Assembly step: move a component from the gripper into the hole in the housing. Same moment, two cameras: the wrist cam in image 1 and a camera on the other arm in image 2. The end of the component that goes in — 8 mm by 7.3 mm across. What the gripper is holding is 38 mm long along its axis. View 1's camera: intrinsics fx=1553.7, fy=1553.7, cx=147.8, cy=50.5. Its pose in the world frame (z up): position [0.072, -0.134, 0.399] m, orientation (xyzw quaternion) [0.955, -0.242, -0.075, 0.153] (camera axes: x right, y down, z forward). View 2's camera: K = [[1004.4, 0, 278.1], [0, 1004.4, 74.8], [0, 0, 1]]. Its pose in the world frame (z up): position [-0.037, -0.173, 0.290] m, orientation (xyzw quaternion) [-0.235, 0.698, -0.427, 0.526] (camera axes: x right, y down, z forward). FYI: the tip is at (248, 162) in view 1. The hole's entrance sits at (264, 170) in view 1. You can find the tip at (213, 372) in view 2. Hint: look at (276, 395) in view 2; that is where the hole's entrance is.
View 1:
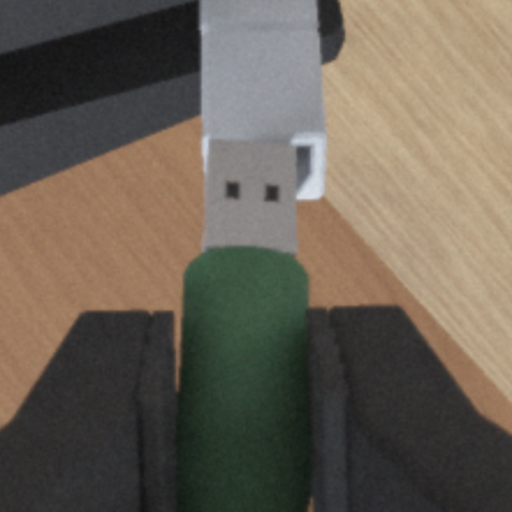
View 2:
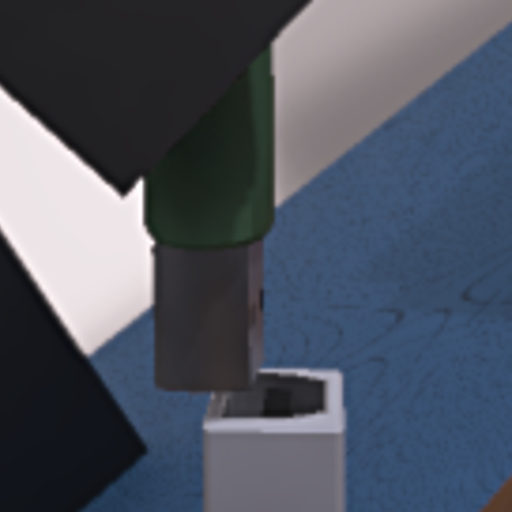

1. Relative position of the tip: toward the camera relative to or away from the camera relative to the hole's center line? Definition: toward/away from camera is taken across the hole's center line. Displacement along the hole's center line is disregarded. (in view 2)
Toward
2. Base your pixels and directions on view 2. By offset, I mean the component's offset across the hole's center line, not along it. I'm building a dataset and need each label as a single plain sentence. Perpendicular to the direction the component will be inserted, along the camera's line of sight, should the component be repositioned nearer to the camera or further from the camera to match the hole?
It should be repositioned further from the camera.
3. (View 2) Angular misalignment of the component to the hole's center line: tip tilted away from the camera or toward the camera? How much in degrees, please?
2 degrees away
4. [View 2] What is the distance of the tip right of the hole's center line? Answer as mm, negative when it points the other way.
-5
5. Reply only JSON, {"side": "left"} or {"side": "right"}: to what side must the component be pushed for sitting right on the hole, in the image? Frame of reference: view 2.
{"side": "right"}
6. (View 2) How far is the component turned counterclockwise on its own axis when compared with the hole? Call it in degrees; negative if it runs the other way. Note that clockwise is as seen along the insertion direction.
-7
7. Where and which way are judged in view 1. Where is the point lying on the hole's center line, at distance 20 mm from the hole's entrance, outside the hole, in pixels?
(272, 356)
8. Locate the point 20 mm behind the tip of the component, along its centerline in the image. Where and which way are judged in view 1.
(244, 355)
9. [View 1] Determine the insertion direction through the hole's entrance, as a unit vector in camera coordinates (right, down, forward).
[0.01, -0.78, 0.63]
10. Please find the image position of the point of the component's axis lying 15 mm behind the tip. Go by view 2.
(210, 193)
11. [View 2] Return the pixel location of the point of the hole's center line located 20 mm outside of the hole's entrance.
(275, 157)
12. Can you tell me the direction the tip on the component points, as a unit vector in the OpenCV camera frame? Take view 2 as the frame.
[0.01, 0.99, 0.15]
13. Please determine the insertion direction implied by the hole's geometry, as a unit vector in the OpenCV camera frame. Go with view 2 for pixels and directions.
[0.01, 0.99, 0.10]
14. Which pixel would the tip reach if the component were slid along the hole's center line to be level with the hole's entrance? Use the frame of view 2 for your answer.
(214, 402)
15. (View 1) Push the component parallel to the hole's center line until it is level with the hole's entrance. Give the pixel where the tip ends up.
(247, 140)
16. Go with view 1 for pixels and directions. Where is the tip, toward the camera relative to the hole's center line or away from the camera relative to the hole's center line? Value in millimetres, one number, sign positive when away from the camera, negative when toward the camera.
-5
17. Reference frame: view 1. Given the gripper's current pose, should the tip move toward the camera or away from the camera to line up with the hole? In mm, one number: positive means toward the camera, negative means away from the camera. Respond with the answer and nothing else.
-5
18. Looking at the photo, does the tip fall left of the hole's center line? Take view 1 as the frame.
Yes
